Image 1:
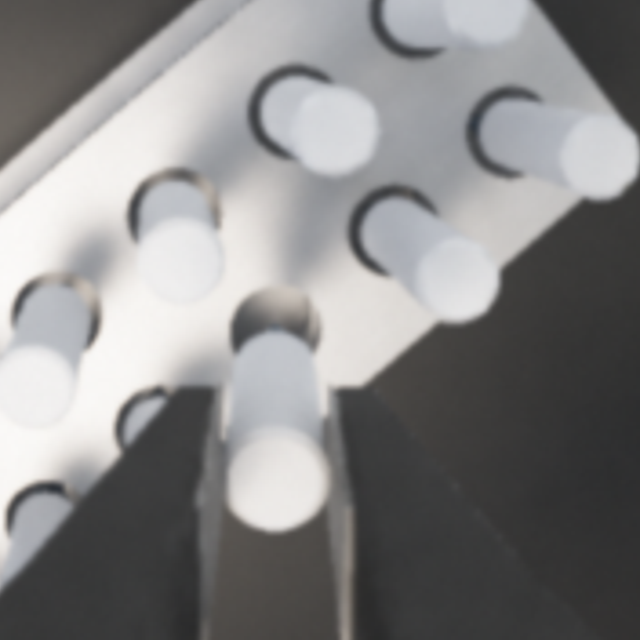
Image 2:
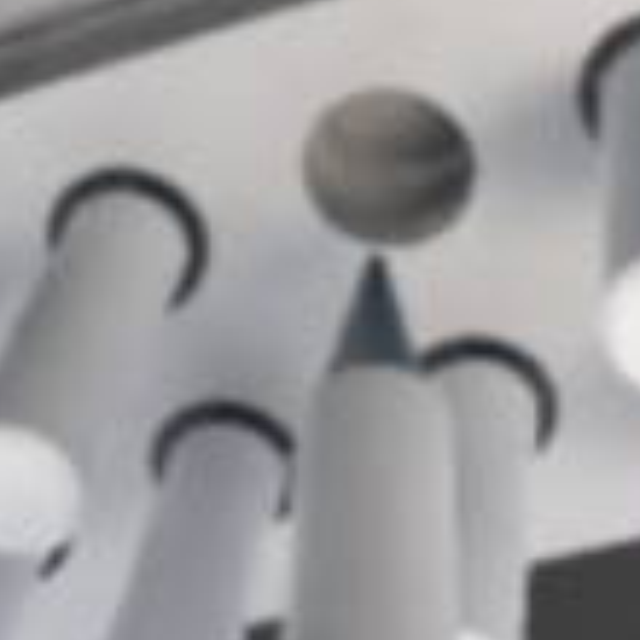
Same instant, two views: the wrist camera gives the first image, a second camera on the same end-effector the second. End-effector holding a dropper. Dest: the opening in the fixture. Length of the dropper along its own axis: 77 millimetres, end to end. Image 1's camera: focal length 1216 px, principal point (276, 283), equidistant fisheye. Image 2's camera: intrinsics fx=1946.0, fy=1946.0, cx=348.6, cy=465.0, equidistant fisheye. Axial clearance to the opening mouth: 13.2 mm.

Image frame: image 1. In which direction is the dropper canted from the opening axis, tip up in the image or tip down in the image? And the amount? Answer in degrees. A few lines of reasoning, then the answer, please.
Tip at (275, 329)
50 mm back along its center line: (275, 412)
If it were straight, that would be at (313, 413)
The difference has a component of 1.1 px up in the image
At about 6.85 px/mm, that's 1.1 / 6.85 = 0.2 mm
Its back end leans asin(0.2 / 50) = 0° that way
Answer: 0°
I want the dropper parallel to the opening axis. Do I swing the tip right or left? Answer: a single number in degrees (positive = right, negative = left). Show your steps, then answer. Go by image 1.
Tip at (275, 329)
50 mm back along its center line: (275, 412)
If it were straight, that would be at (313, 413)
The difference has a component of 37.8 px left
At about 7.15 px/mm, that's 37.8 / 7.15 = 5.3 mm
Its back end leans asin(5.3 / 50) = 6° that way, so its tip points right
Answer: -6
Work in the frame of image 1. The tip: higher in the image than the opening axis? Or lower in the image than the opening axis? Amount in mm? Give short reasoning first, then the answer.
Tip at (275, 329), opening at (275, 331)
Gap along the axis ≈ 13.2 mm
Pushed straight in, it lands at (268, 313)
Its miss has a component of 18.5 px up in the image
Scale that way ≈ 5.14 px/mm
Offset = 18.5 / 5.14 = 3.6 mm
Answer: Higher, 3.6 mm
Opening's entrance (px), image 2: (388, 169)
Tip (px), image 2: (375, 261)
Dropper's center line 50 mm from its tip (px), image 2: (371, 584)
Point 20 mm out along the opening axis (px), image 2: (367, 256)
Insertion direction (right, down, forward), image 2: [0.12, -0.54, 0.83]
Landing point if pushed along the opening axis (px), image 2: (389, 203)
